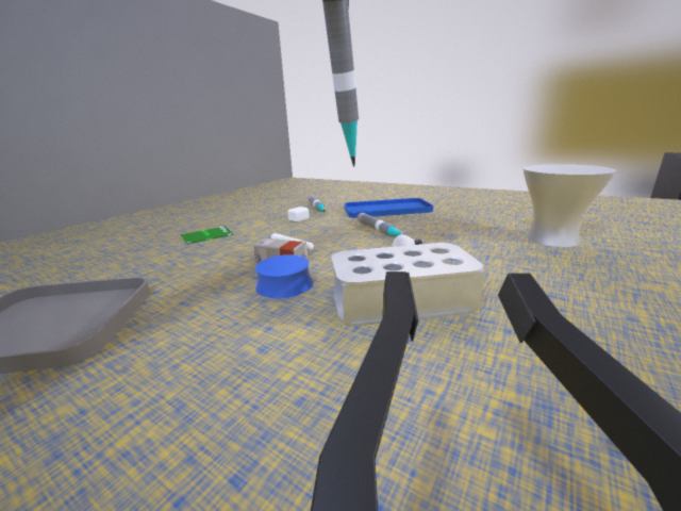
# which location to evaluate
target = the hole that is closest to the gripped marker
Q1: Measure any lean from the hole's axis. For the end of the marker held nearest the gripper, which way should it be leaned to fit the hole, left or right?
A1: right

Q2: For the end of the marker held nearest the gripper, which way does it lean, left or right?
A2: left

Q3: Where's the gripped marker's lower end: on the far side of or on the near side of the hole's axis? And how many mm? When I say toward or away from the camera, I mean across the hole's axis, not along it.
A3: Hard to tell from this view: somewhere between 9 mm to the near side and 3 mm to the far side. I'd look again from closer, or from another side.

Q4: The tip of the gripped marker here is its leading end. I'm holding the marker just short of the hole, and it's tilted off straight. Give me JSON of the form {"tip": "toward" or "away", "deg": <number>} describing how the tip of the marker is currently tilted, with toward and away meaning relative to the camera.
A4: {"tip": "away", "deg": 16.1}

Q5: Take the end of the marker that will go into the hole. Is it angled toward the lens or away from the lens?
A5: Away from the lens

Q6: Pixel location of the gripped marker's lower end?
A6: (354, 166)

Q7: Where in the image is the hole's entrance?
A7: (356, 257)

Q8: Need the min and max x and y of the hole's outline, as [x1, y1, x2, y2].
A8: [347, 254, 365, 260]

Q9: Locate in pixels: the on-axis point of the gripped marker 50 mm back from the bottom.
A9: (347, 108)

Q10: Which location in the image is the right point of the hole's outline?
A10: (365, 257)

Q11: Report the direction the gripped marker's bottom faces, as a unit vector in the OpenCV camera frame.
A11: [0.13, 0.78, 0.61]

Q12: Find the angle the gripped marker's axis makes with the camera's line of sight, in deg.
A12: 67.4°

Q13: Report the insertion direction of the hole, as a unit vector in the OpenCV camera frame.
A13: [0.04, 0.93, 0.37]

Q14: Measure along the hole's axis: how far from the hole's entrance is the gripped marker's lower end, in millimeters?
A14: 90 mm

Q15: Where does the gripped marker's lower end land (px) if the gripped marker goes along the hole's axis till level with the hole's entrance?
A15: (356, 257)

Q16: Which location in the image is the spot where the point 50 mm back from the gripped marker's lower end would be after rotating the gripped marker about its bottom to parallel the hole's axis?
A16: (352, 106)
